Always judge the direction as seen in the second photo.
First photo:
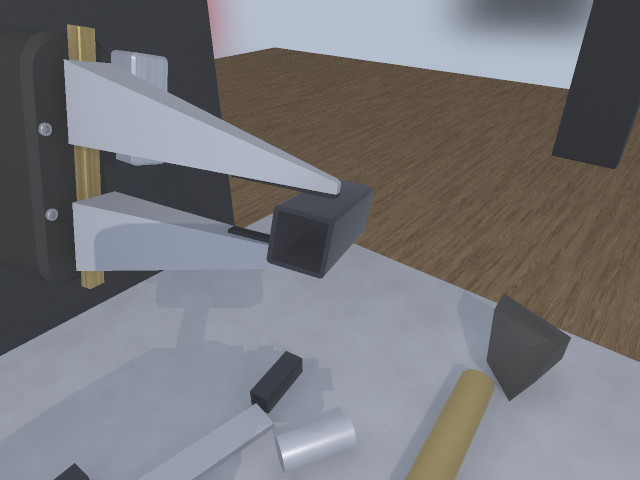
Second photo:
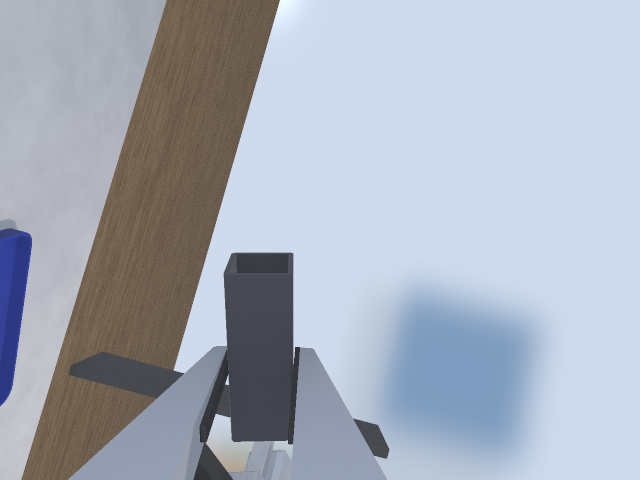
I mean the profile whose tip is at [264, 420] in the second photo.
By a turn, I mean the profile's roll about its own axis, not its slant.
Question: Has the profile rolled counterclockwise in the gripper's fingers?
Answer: Yes
